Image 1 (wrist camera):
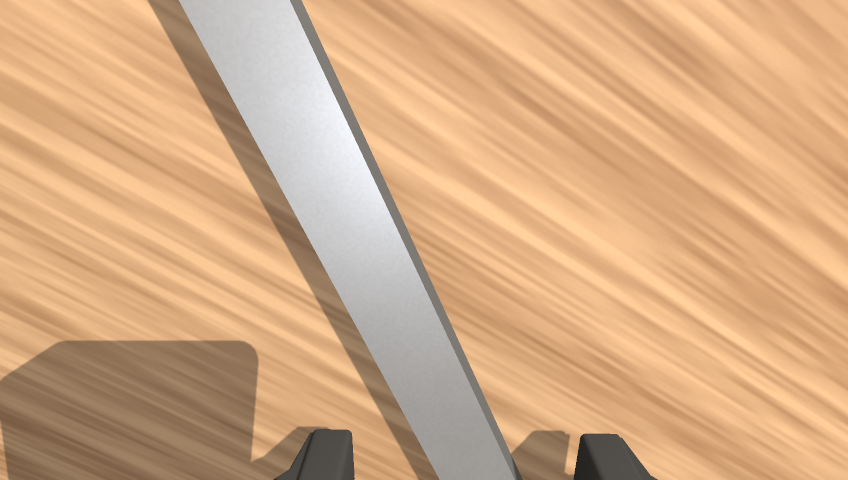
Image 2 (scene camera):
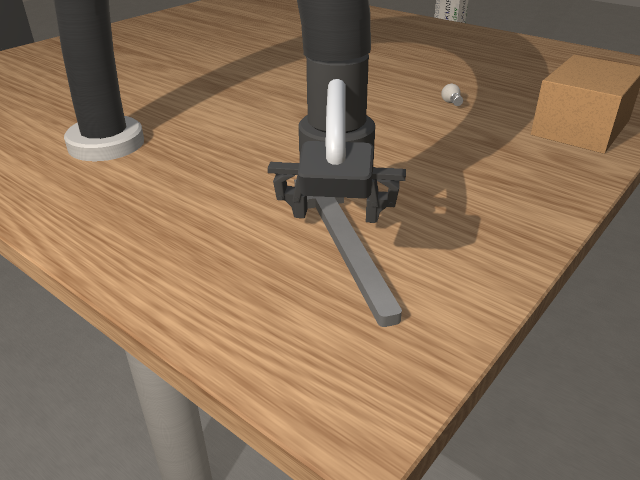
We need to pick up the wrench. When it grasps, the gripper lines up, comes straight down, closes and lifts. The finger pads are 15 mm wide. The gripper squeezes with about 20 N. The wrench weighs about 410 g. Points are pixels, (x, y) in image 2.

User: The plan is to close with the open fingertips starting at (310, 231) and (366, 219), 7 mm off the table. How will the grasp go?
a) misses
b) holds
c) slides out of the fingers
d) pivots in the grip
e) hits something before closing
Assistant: b
